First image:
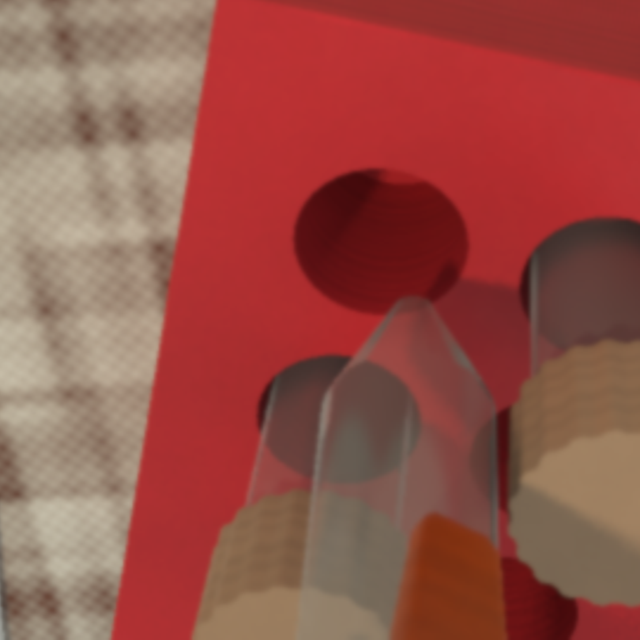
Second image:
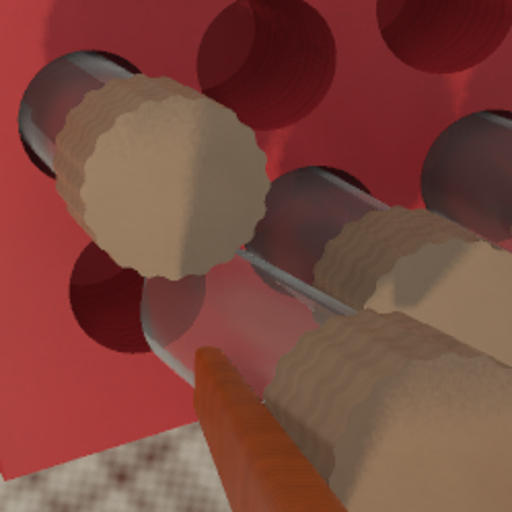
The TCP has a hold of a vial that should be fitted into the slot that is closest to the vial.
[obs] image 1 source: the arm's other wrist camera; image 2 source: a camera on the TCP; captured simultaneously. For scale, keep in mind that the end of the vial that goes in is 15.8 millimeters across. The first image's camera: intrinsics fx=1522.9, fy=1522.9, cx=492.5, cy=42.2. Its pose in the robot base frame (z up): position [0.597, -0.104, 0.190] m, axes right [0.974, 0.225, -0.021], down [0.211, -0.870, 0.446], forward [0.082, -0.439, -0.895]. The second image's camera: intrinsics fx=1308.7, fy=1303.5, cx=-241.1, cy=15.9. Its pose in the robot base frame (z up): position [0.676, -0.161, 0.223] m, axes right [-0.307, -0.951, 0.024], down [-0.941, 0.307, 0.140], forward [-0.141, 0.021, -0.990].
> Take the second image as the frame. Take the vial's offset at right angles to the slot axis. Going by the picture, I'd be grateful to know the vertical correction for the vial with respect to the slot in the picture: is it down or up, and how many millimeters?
Down, 5 mm
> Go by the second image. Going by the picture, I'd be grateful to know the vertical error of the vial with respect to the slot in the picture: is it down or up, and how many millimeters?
Up, 5 mm
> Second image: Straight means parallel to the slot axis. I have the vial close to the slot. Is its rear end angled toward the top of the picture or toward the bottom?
Top
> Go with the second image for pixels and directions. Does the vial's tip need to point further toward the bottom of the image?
No
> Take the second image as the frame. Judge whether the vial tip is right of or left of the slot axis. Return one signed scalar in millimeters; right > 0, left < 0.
0
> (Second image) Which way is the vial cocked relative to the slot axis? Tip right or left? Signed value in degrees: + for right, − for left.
-3
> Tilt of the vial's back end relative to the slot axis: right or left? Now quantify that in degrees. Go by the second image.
right, 3 deg
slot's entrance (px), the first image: (381, 243)
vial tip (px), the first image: (413, 311)
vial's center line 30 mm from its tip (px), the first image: (402, 558)
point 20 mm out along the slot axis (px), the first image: (362, 367)
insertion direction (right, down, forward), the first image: [0.02, -0.45, 0.89]
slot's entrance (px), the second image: (137, 288)
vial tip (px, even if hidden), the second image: (160, 276)
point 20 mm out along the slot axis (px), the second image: (191, 347)
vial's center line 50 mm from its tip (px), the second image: (383, 429)
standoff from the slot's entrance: 8 mm
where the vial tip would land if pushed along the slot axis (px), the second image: (139, 254)
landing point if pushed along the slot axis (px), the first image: (419, 263)
